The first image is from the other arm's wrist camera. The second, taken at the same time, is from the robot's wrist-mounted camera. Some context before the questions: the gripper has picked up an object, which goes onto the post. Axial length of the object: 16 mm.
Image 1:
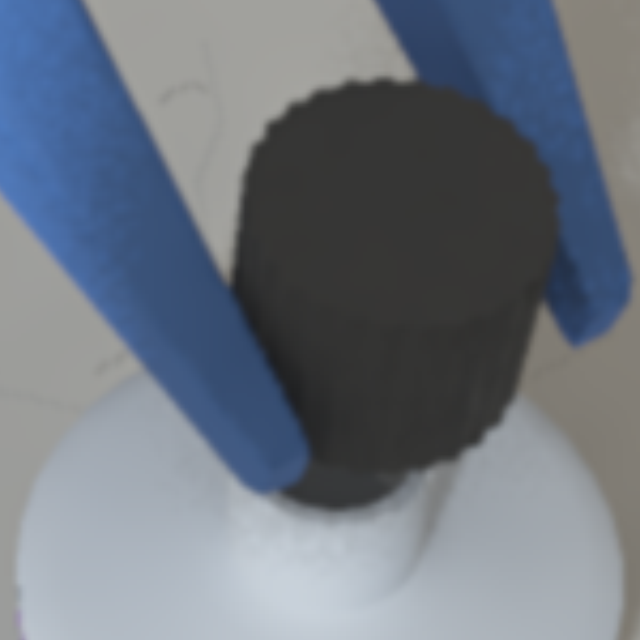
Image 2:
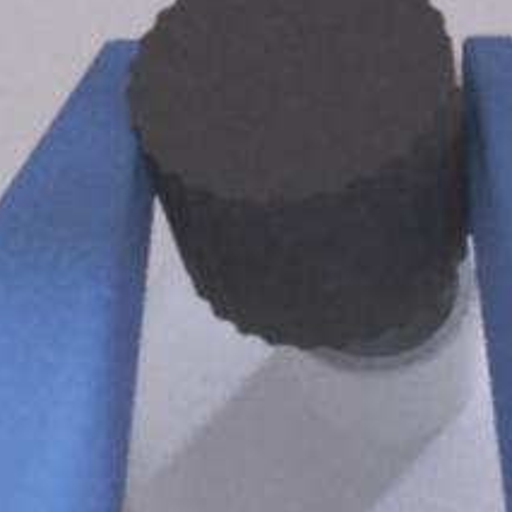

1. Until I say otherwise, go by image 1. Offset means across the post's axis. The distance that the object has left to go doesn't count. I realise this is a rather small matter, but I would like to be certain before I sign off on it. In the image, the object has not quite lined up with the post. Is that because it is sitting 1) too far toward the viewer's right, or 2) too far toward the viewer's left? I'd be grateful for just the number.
1
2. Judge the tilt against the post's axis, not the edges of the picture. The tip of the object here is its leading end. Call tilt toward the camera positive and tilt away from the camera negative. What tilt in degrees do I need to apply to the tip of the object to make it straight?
+1.8°
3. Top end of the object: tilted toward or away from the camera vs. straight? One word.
toward
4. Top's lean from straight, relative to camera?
1.8° toward the camera.
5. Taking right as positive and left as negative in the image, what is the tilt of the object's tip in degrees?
-3.1°
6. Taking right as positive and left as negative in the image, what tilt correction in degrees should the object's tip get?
3.1°
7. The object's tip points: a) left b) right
a
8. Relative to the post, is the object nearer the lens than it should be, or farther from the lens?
Farther
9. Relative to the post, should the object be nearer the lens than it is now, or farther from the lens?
Nearer
